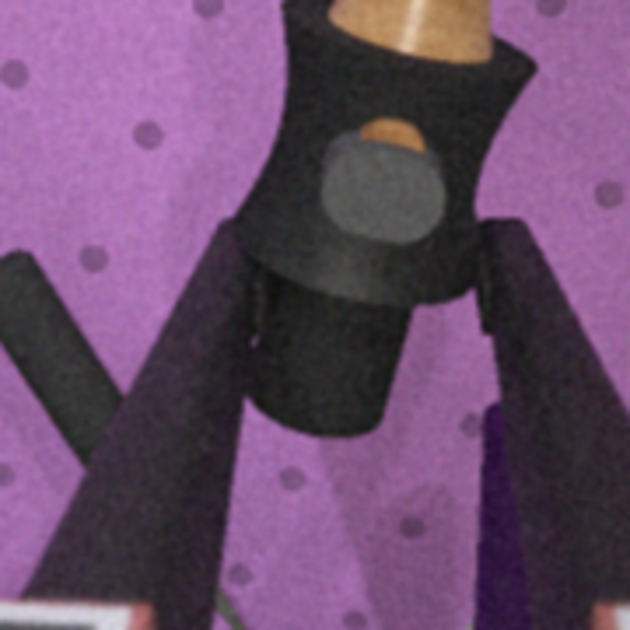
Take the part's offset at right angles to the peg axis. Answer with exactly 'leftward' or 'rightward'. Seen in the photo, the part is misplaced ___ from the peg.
leftward
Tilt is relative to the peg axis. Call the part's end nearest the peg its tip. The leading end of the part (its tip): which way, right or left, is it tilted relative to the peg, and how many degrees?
Left, 13.8°
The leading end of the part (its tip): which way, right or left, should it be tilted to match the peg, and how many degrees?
Right, 13.8°
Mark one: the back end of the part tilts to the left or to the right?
right
